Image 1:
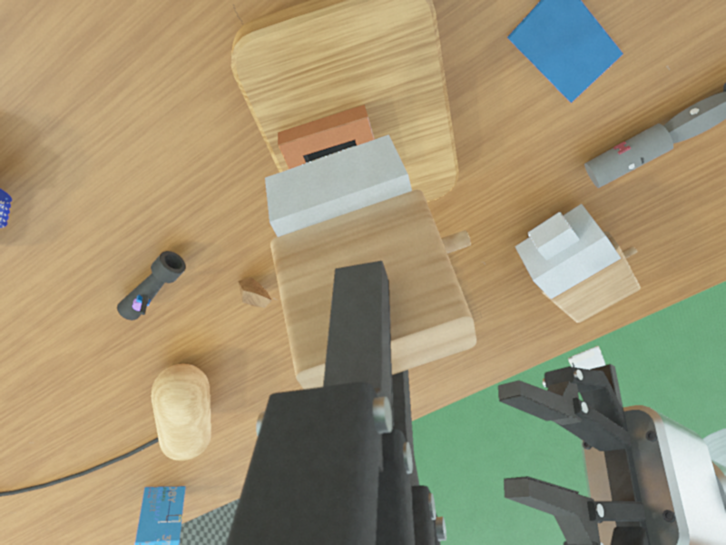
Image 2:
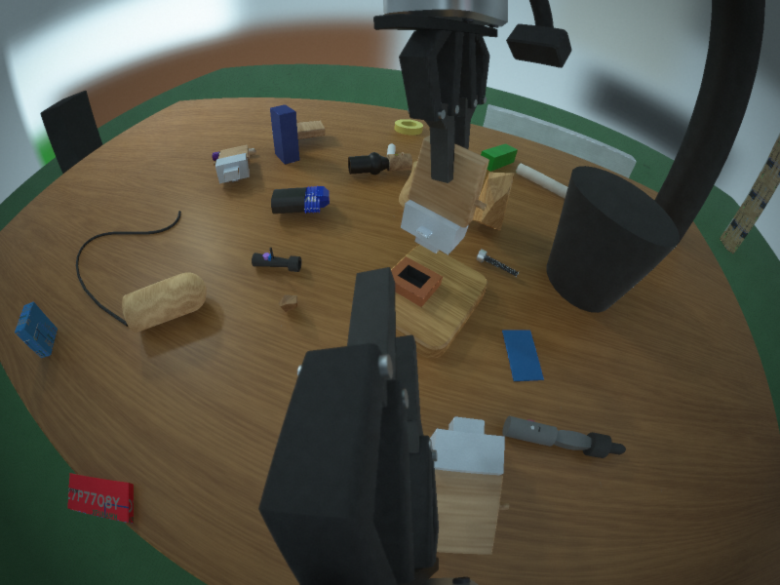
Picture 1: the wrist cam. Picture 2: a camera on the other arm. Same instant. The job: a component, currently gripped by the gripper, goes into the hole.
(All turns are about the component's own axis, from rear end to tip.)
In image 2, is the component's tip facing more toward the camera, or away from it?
Away
